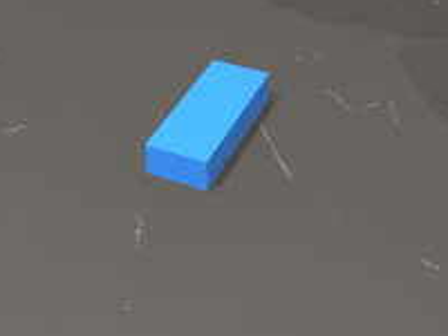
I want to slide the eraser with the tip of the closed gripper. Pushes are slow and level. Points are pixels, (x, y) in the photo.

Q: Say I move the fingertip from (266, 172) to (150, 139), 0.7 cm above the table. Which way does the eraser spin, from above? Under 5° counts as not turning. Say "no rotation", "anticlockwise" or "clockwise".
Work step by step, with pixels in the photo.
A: In the photo, it goes mostly left.
The center of mass is at (210, 121).
The push's line passes below the center of mass.
Pushing left, below the center of mass, turns it clockwise.
Answer: clockwise
